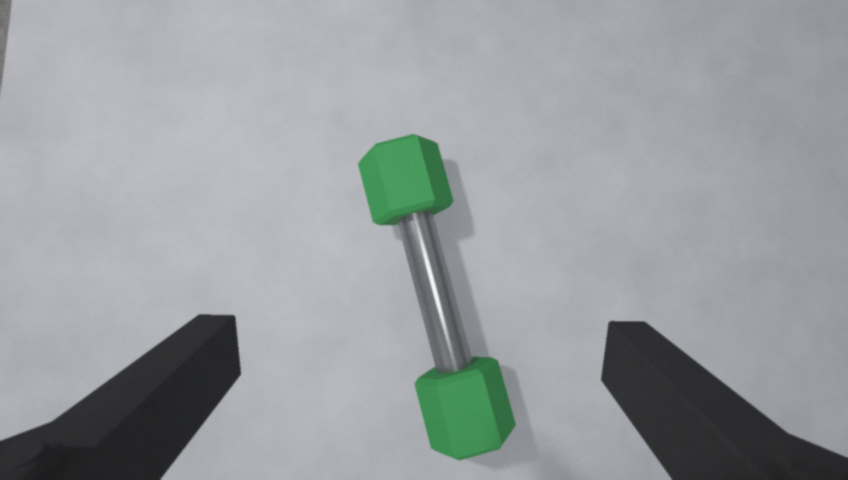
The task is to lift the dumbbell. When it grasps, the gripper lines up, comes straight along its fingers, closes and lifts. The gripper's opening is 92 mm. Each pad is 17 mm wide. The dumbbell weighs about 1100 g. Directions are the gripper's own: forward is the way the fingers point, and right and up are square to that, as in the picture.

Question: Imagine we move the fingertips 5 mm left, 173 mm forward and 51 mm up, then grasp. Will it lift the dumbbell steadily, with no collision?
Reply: No.
